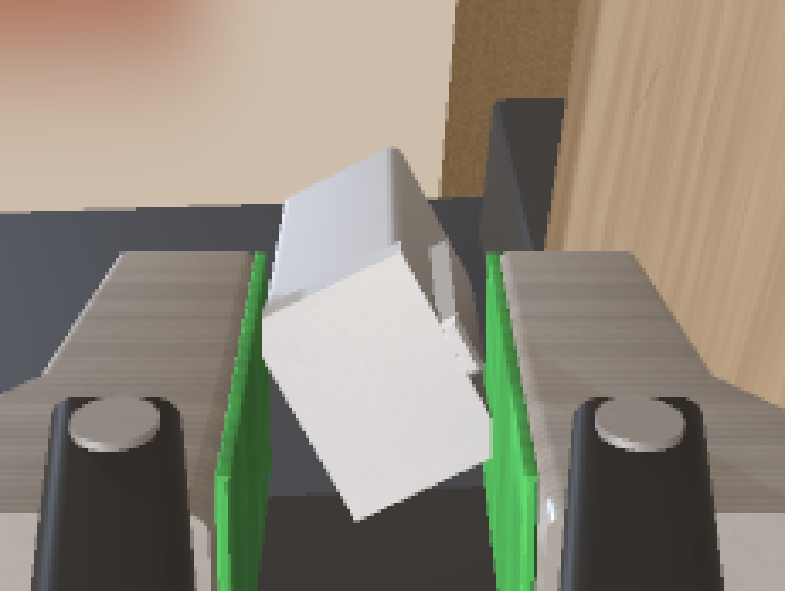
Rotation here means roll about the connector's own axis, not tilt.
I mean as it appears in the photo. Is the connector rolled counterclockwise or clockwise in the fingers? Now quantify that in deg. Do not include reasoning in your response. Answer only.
counterclockwise, 27°
